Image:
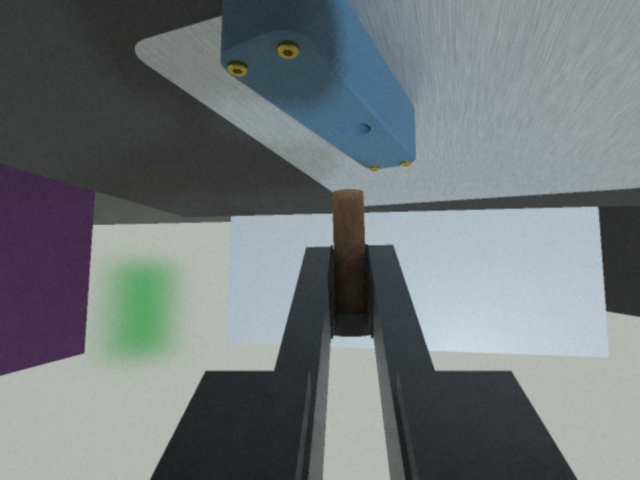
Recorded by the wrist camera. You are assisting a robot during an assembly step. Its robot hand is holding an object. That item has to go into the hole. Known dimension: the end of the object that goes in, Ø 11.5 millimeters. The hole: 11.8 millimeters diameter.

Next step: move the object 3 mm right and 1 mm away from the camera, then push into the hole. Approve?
Yes. It's already straight, so go ahead.
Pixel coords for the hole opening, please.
[355, 129]
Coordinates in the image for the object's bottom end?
[347, 192]
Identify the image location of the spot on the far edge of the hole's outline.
[355, 135]
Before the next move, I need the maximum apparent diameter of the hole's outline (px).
32 px
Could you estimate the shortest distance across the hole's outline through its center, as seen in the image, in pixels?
13 px
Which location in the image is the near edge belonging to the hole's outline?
[355, 122]
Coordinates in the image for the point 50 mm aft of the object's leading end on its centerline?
[351, 331]
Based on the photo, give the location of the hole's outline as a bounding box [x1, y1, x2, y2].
[339, 122, 371, 135]
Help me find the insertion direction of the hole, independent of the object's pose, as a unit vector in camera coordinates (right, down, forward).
[0.00, -1.00, 0.10]
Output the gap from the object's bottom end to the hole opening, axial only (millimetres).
24 mm
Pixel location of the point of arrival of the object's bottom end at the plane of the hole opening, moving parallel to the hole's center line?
[347, 128]
